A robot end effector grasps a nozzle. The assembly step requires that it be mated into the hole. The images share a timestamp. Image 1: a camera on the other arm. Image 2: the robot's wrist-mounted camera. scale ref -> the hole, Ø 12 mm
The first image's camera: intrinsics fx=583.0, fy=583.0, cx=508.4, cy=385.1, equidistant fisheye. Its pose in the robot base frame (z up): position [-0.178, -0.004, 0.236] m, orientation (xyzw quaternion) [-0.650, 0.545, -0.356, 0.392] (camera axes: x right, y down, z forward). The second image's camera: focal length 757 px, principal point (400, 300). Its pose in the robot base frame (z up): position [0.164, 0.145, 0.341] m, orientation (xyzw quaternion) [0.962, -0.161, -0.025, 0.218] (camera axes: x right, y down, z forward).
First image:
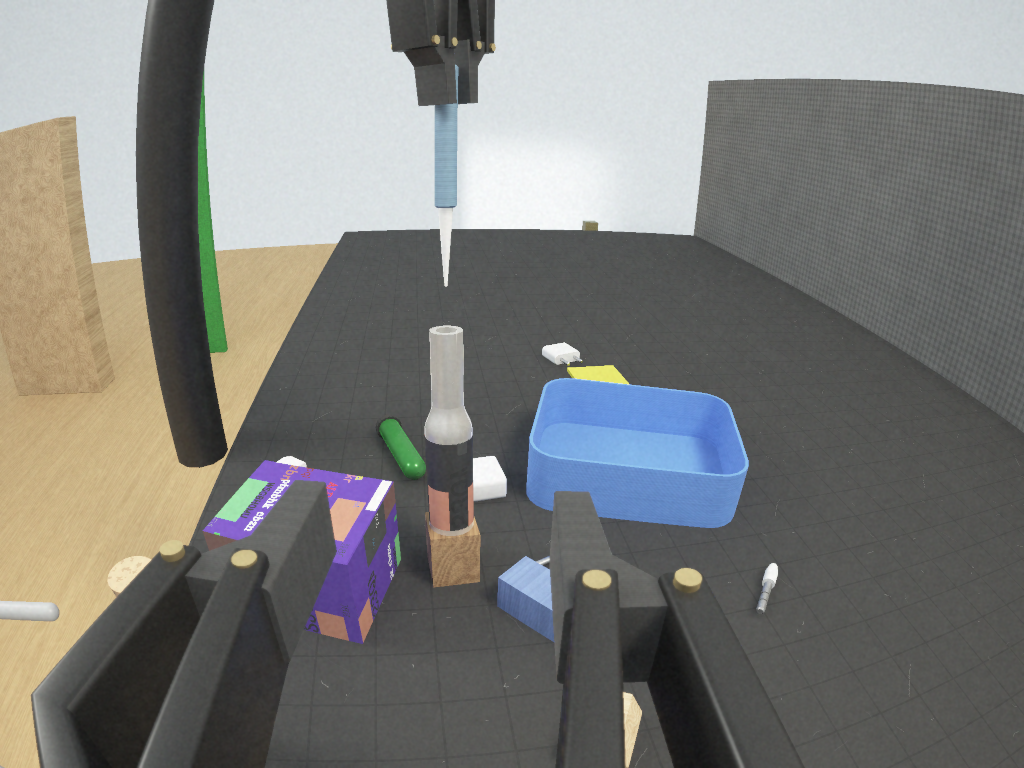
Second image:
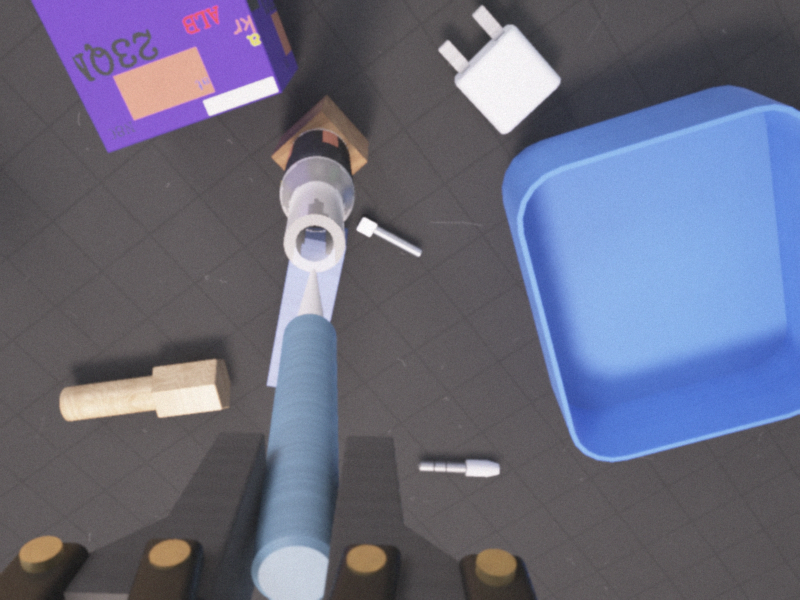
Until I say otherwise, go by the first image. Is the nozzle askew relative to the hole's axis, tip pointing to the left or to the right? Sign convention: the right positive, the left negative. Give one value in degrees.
0

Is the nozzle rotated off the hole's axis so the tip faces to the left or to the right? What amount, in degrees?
0°

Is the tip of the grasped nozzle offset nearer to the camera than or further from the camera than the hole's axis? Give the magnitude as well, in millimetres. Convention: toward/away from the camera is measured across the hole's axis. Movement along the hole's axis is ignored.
further, 0.1 mm

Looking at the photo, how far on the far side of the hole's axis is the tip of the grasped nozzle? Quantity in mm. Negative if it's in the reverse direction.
0.1

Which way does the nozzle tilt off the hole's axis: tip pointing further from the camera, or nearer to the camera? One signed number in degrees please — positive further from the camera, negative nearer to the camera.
0

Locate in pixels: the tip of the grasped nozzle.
(445, 286)

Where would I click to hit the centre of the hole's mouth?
(446, 330)

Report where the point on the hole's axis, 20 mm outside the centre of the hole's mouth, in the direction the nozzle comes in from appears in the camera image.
(445, 295)

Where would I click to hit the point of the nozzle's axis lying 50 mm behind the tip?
(445, 194)

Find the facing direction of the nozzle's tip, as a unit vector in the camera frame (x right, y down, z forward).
[-0.02, 0.93, 0.37]

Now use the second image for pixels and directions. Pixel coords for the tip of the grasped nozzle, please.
(313, 271)

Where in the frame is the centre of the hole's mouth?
(314, 243)

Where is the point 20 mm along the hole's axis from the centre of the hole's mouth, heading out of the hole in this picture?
(313, 265)

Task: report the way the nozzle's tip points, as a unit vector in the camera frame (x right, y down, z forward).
[-0.09, -0.38, 0.92]

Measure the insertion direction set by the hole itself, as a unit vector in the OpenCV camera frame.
[-0.09, -0.38, 0.92]

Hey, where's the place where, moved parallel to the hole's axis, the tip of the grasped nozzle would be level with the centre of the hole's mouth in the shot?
(315, 243)

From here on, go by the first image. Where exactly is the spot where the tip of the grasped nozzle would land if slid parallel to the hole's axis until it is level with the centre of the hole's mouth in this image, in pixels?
(446, 330)

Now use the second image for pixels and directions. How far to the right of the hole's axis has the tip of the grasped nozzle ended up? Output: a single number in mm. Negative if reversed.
0.2
